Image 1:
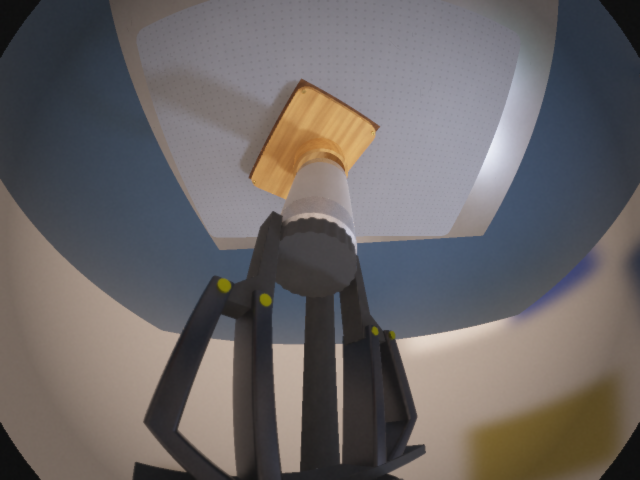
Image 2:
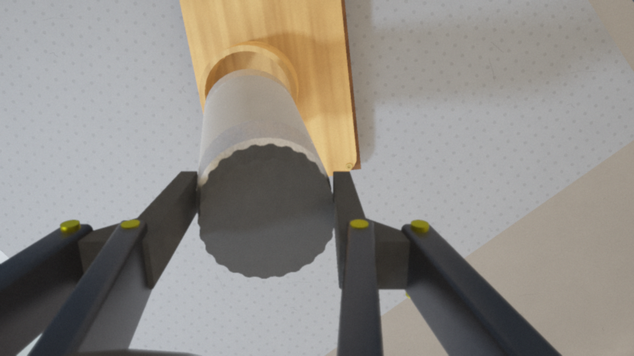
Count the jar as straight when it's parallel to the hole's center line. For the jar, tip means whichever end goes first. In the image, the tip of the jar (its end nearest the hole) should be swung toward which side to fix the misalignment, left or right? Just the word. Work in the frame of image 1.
left

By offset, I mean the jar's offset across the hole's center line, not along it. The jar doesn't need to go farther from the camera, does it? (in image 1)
Yes, it does.

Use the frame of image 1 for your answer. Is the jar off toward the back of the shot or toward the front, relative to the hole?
Toward the front

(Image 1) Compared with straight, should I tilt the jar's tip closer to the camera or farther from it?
Closer to the camera.
